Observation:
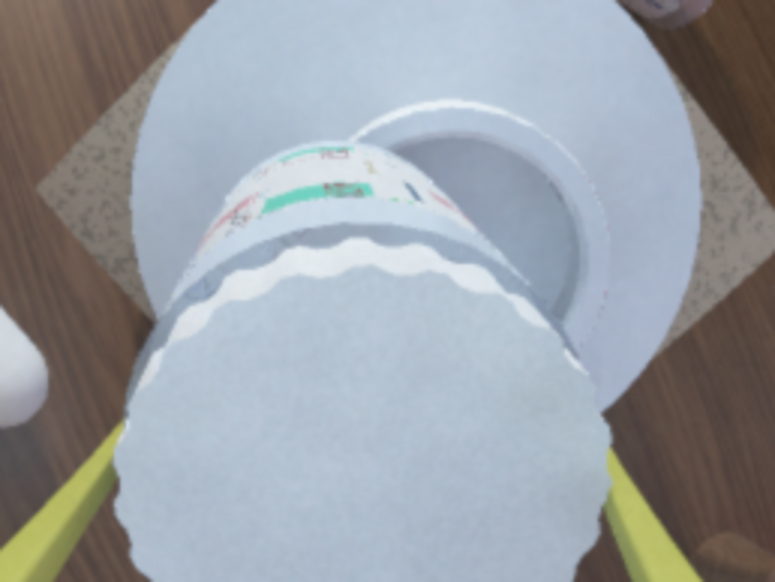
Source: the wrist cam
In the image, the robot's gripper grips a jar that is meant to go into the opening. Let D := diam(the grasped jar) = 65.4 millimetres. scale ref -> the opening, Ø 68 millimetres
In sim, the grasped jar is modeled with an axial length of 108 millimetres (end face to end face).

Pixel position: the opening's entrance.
(453, 268)
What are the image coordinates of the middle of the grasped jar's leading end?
(335, 268)
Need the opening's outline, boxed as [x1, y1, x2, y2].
[323, 138, 581, 386]
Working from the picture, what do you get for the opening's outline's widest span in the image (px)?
259 px
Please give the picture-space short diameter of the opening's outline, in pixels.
246 px
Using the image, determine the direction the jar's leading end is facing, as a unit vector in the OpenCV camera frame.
[-0.13, -0.17, 0.98]
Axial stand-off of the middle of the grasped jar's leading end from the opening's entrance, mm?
Unclear at this size: roughly 1 to 22 mm. A closer look would settle it.
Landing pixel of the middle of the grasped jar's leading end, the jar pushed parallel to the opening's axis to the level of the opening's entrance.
(337, 262)
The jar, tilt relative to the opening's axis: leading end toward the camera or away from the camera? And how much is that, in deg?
Away, 1 degree
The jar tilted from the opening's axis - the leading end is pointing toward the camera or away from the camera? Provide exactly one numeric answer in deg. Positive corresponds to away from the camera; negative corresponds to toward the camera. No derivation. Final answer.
1
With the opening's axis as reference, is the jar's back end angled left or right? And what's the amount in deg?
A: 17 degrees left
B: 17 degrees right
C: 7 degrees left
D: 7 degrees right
D
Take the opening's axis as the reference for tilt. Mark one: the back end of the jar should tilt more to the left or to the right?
left
